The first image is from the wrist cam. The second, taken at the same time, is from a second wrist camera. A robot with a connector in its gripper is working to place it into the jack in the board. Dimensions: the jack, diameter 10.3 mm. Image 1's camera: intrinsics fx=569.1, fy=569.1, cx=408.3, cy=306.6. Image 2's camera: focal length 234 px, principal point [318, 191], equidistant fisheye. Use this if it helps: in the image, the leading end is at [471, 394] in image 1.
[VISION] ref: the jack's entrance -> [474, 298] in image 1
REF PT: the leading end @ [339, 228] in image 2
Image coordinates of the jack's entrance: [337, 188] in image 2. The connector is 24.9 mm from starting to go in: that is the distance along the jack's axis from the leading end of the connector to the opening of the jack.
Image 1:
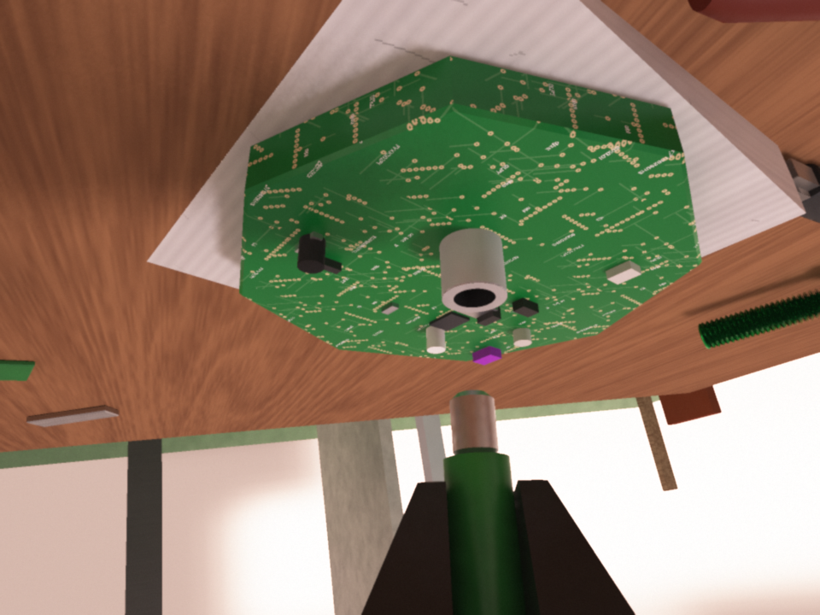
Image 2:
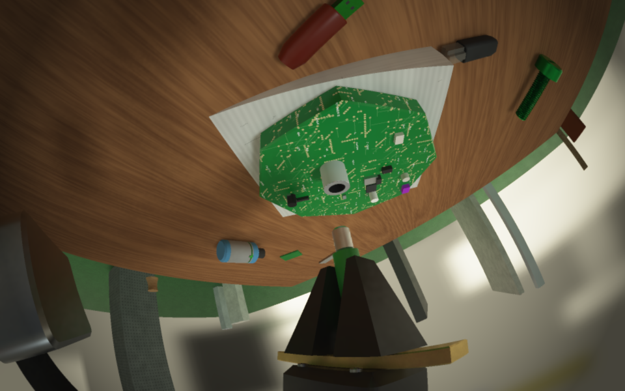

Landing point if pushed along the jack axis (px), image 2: [331, 189]
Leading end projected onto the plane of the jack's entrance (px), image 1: [464, 294]
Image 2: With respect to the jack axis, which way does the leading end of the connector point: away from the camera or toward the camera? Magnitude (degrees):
0.0°
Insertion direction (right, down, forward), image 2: [-0.15, -0.85, 0.50]
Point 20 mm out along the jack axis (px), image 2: [343, 218]
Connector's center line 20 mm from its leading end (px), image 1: [478, 488]
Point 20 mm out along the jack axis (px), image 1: [480, 376]
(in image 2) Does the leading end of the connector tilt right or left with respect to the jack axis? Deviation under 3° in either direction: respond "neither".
neither
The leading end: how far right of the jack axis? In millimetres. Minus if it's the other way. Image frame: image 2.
-3.2
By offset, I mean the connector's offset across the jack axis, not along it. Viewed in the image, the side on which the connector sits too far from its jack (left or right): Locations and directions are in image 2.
Left
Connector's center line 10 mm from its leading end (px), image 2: [343, 245]
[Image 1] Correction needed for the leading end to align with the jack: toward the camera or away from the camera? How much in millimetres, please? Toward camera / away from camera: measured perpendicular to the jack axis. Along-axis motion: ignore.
2.2 mm away
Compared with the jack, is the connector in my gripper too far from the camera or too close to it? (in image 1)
It's too close to the camera.
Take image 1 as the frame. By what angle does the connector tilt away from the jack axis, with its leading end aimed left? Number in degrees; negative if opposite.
0.7
